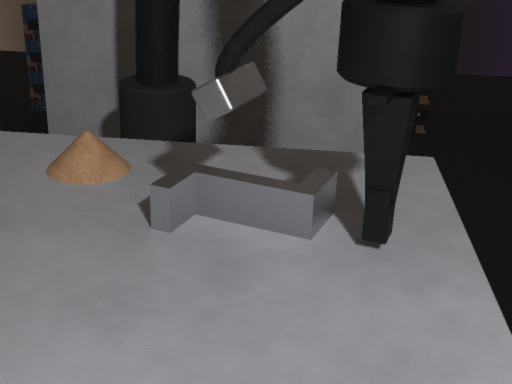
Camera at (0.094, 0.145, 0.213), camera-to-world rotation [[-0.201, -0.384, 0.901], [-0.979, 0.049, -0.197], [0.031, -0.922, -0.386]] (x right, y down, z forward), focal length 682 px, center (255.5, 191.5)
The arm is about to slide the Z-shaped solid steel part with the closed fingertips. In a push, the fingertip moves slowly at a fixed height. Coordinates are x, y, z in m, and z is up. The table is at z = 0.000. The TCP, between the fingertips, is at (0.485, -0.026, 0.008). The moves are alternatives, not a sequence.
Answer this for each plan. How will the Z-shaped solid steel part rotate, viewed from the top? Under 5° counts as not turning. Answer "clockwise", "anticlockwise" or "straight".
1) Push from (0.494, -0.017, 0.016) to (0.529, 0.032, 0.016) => straight
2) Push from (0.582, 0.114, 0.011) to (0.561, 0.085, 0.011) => straight
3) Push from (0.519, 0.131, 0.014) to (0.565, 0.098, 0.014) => clockwise
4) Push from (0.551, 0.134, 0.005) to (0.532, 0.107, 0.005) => anticlockwise
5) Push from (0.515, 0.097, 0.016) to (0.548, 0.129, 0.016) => clockwise
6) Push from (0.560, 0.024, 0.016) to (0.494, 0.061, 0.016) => clockwise
